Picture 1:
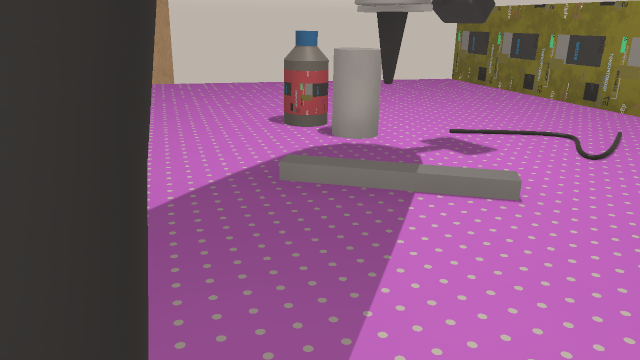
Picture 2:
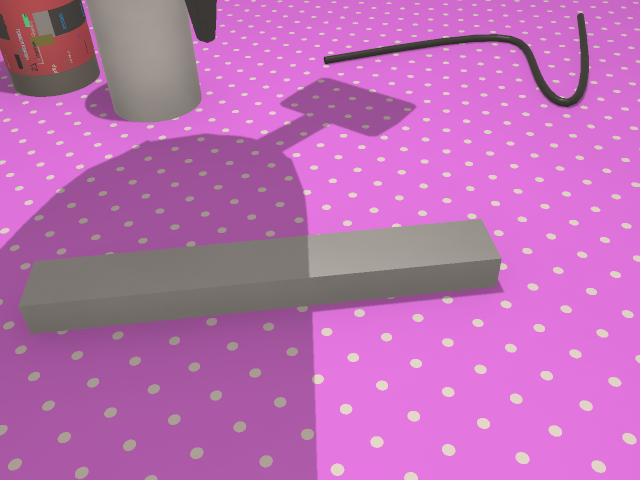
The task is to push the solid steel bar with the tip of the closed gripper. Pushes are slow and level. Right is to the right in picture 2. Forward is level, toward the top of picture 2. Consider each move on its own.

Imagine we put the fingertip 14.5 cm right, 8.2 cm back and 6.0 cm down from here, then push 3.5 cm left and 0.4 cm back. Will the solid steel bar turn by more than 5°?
No.

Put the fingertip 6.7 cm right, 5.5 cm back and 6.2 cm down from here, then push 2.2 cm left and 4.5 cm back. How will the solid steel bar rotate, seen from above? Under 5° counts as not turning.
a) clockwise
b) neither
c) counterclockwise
a

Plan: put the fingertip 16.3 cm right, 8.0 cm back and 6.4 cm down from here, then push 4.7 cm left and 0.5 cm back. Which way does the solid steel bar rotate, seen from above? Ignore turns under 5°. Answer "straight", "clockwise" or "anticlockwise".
straight
